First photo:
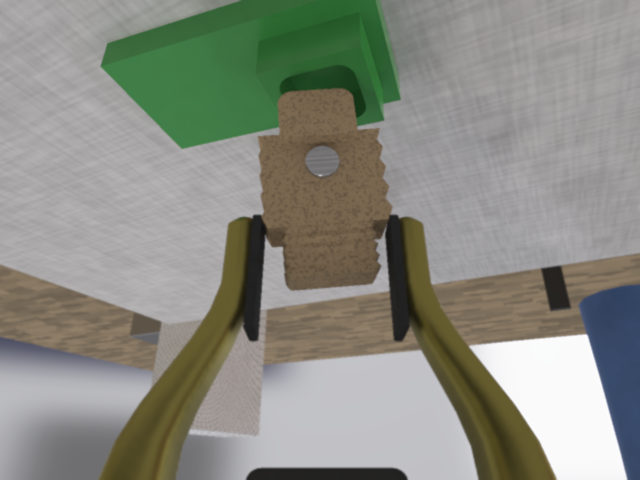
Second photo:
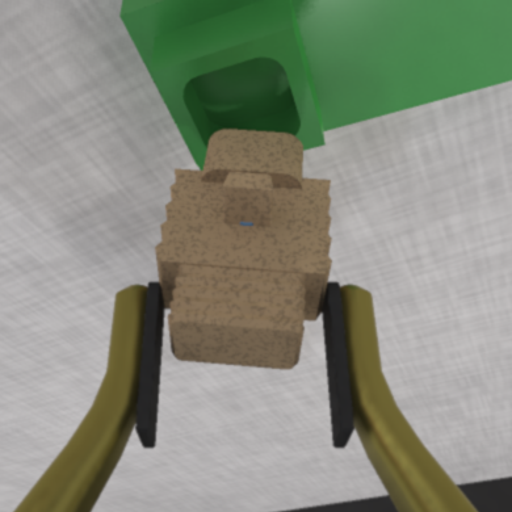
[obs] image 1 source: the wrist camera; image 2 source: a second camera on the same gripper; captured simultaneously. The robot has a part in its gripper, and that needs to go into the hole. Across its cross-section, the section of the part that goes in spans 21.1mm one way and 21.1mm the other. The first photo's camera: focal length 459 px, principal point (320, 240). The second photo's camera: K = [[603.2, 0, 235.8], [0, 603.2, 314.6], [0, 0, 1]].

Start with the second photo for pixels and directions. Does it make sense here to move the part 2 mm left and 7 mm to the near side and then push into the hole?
Not yet. Tilt the part's rear end 5.5° right and 5.2° to the far side, pivoting on its tip. Twist it 19.7° counterclockwise, as seen from its rear end. Then make that move, and slide it straight in.
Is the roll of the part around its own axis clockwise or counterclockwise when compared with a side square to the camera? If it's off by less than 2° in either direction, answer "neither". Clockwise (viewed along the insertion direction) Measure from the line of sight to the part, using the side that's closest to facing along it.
counterclockwise
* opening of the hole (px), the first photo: (323, 98)
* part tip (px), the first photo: (315, 112)
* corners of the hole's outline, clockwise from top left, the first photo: (273, 80), (350, 60), (369, 115), (301, 130)
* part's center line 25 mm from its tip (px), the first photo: (322, 188)
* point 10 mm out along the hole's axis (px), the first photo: (323, 123)
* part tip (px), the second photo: (254, 168)
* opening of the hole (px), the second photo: (243, 111)
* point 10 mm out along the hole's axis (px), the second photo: (243, 139)
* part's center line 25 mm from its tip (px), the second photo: (246, 243)
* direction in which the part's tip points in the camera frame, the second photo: [0.09, -0.77, 0.63]
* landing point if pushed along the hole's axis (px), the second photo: (253, 135)
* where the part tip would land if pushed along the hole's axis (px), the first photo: (315, 82)
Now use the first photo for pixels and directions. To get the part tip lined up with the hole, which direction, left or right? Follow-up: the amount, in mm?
3 mm right
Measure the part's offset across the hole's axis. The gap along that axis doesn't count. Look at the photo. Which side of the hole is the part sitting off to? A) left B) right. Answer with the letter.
A
